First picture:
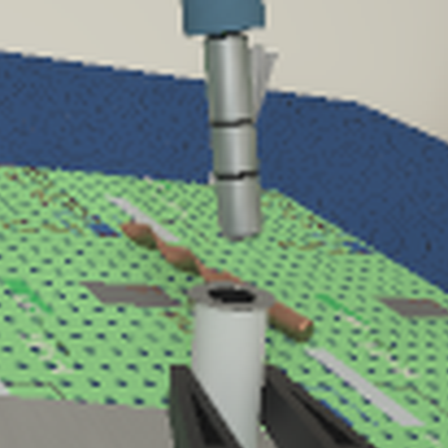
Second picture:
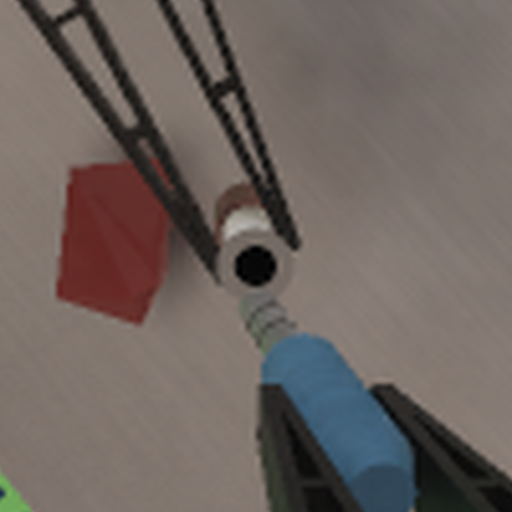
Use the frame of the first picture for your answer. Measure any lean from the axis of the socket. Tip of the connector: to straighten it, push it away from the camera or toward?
Away
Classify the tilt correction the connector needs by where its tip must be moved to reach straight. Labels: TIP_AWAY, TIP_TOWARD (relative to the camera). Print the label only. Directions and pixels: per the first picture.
TIP_AWAY
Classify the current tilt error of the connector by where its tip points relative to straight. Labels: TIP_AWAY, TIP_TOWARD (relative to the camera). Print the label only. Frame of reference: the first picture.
TIP_TOWARD
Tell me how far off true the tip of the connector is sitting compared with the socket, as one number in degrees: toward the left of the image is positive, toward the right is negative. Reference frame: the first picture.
-8.5°
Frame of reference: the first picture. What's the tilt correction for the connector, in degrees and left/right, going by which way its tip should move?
8.5° left
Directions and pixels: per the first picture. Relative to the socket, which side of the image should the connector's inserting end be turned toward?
Left
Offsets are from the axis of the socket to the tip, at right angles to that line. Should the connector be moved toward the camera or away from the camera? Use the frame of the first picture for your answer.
toward the camera
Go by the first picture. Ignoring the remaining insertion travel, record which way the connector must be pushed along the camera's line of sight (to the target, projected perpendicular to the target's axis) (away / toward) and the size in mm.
Toward, 5.0 mm
